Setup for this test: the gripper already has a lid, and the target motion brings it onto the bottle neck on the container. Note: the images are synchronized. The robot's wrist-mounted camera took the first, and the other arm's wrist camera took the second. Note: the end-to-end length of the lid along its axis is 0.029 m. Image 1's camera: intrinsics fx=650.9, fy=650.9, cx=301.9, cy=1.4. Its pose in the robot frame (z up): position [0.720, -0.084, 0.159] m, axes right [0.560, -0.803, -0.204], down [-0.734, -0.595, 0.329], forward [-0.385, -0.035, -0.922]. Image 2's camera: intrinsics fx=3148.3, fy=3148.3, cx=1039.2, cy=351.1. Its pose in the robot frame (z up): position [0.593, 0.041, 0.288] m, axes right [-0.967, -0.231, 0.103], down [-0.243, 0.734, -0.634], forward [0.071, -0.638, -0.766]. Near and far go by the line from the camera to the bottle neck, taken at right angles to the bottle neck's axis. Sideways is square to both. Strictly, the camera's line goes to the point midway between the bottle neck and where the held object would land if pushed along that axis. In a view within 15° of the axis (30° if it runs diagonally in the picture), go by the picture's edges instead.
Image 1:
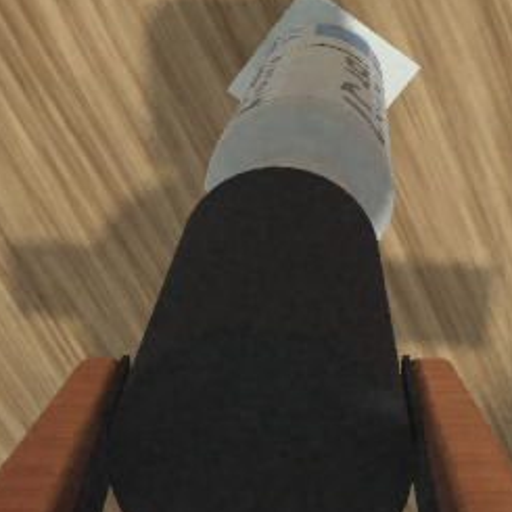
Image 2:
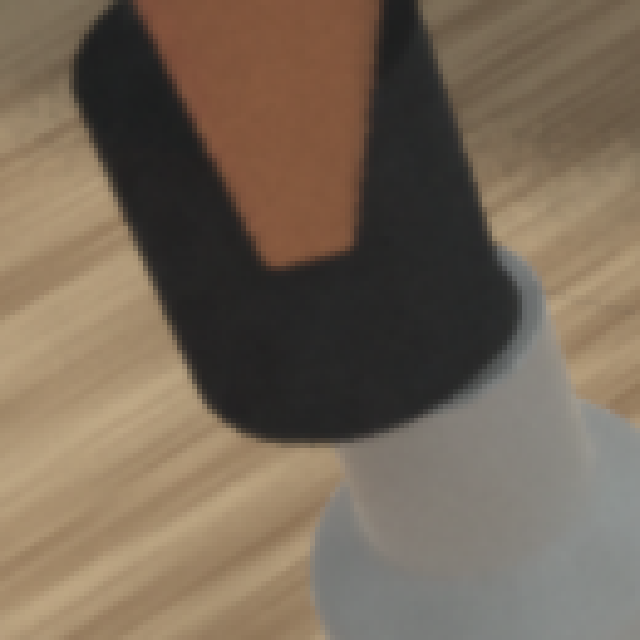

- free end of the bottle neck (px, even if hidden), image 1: [278, 292]
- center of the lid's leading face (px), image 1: [279, 259]
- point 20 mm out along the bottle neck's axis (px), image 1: [252, 416]
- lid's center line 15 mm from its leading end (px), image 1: [271, 342]
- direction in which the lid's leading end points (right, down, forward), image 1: [0.02, -0.18, 0.98]
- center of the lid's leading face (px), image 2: [352, 333]
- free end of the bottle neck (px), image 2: [420, 321]
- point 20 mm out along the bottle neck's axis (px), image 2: [357, 137]
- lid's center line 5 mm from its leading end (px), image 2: [335, 286]
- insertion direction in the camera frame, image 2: [0.09, 0.67, 0.74]
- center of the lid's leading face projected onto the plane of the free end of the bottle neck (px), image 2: [355, 341]
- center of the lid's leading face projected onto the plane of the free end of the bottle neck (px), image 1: [280, 254]
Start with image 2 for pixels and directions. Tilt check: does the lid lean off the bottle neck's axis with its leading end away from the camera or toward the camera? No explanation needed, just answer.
toward
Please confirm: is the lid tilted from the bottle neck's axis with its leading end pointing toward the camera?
yes
